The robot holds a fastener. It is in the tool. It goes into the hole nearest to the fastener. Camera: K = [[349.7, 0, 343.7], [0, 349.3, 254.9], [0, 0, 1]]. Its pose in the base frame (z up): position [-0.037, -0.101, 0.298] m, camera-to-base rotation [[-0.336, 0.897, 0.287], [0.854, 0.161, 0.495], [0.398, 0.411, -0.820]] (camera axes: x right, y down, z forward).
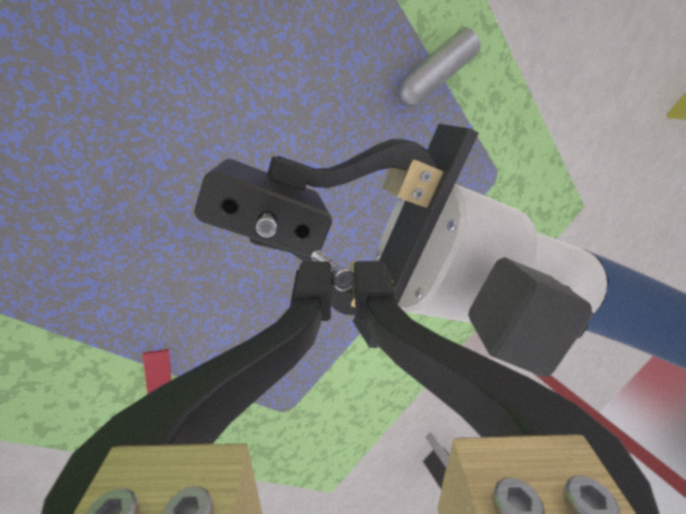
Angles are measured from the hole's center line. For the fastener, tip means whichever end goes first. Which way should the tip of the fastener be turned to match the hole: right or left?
Right

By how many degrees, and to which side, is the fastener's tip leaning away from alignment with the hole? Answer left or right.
14 degrees, left

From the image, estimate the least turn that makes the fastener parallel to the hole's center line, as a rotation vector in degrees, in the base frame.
[11, 7, 2]

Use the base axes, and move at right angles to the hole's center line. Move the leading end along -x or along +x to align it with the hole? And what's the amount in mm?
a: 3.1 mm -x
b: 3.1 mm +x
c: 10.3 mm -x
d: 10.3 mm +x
a

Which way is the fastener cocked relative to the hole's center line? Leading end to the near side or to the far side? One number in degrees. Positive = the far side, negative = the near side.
0

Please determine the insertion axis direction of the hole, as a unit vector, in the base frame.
[0.00, 0.25, -0.97]

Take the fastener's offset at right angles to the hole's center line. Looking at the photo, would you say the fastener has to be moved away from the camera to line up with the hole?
No

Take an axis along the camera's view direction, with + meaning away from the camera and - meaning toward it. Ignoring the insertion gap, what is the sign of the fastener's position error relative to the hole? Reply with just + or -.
+

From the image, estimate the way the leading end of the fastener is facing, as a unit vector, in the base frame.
[0.13, 0.05, -0.99]
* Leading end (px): (317, 256)
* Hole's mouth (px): (302, 232)
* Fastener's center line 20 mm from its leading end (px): (340, 277)
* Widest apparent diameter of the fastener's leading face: 12 px
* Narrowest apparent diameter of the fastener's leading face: 11 px
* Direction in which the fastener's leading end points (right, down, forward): [-0.39, -0.28, 0.87]
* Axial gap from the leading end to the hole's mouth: 11.4 mm
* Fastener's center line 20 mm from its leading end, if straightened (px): (324, 282)
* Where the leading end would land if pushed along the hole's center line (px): (313, 244)
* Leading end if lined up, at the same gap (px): (305, 243)
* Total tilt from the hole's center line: 14°
